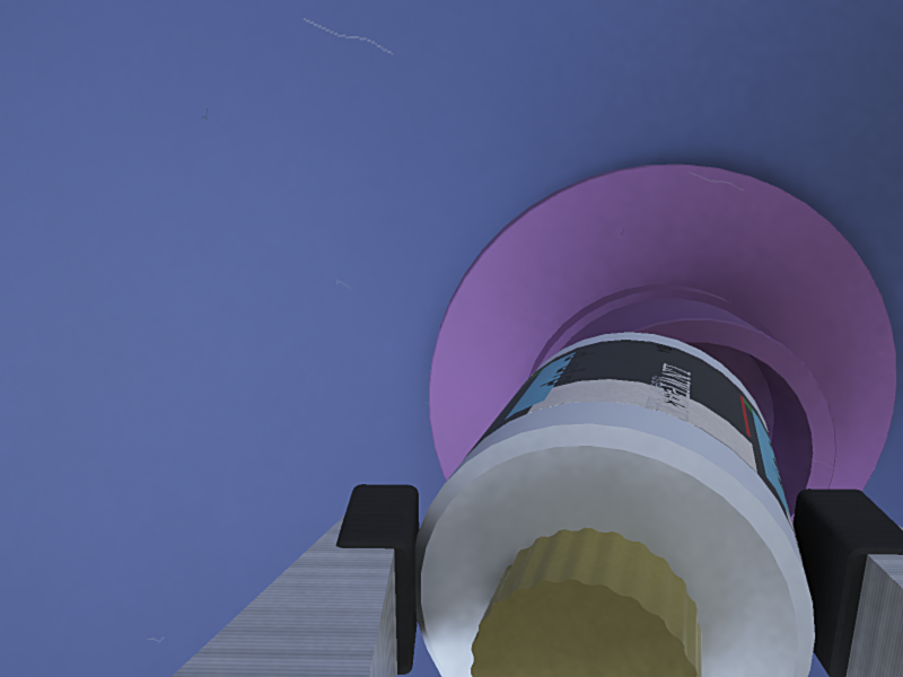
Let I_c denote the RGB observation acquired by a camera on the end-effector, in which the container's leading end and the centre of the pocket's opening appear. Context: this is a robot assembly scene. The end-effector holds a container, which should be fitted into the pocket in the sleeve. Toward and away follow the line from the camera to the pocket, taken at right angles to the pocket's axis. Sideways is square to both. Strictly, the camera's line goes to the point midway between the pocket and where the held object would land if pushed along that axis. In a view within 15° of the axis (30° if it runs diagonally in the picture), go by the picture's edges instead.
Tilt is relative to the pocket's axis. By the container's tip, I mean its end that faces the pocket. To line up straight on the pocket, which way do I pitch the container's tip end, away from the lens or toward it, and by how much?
Toward the lens, 9.1°
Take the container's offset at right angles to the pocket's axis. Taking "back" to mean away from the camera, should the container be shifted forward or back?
back
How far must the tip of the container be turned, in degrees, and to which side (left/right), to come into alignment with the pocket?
13.2 degrees, left
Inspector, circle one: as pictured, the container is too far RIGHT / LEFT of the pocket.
Left
